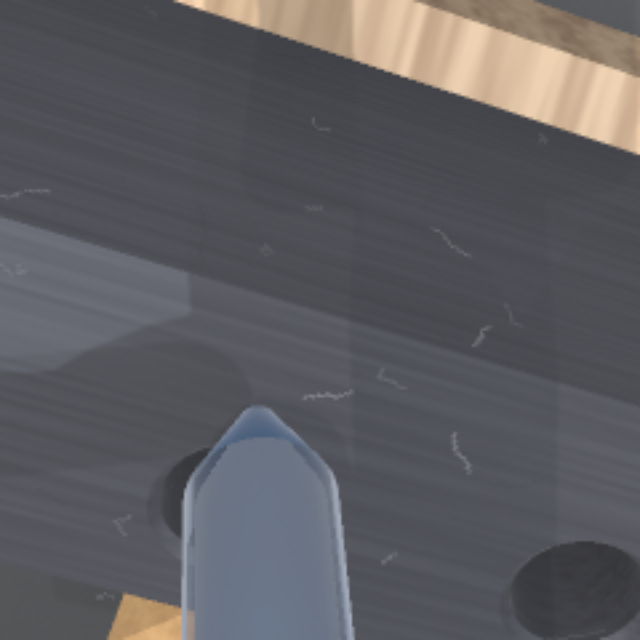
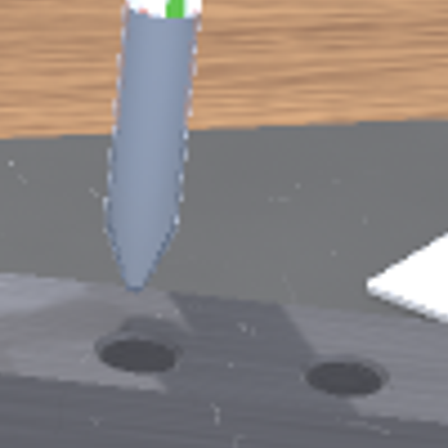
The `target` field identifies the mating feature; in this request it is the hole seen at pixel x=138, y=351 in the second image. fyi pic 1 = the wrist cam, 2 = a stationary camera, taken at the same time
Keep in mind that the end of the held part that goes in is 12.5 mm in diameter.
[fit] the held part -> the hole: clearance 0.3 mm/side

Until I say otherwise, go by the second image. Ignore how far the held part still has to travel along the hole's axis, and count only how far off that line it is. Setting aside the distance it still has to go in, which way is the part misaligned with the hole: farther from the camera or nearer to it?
Farther
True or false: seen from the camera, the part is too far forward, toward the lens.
False
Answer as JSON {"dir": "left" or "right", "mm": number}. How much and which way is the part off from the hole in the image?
{"dir": "left", "mm": 2}
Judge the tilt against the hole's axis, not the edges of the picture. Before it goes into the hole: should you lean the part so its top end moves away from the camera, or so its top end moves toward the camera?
toward
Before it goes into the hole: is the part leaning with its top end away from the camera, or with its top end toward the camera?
away
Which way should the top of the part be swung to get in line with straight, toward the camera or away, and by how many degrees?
Toward the camera, 6°
